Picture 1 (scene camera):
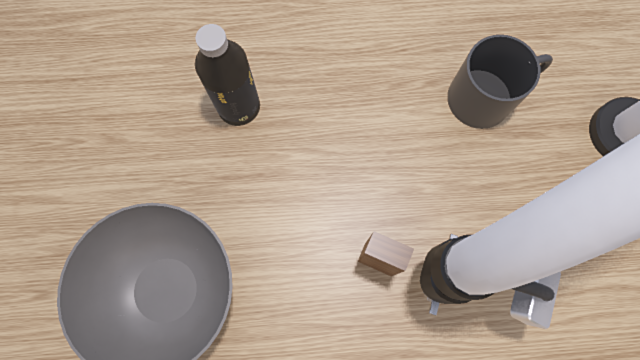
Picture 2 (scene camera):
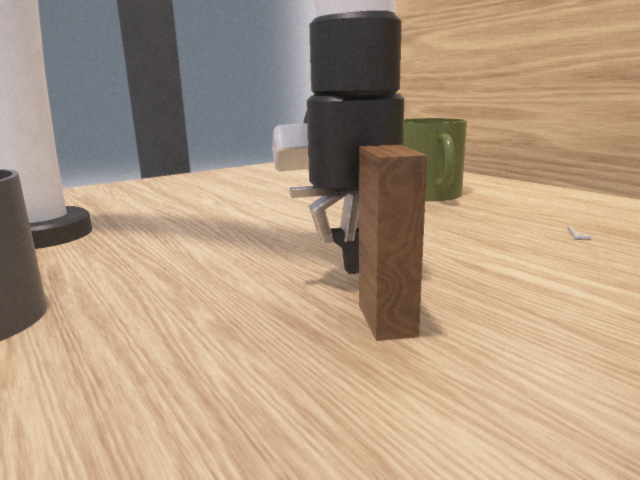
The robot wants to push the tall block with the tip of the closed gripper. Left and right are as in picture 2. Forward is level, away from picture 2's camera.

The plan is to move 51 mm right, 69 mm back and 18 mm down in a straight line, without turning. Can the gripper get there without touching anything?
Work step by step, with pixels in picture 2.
Path of the gripper's tip: (355, 270) to (448, 339)
Height above the table: 7 mm to -11 mm
After 22 mm, the body of the gripper hits the tall block at (375, 200).
Answer: No
